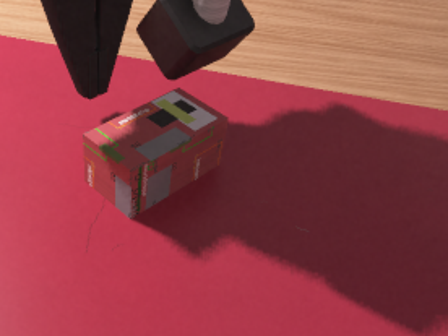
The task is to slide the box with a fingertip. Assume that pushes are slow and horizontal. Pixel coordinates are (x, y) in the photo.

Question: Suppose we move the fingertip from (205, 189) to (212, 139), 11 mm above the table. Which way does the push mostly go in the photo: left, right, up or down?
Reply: up

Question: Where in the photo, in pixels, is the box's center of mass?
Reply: (155, 149)

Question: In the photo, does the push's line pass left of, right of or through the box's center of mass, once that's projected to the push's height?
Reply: Right of it

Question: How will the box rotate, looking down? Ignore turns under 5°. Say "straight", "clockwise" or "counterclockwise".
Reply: counterclockwise
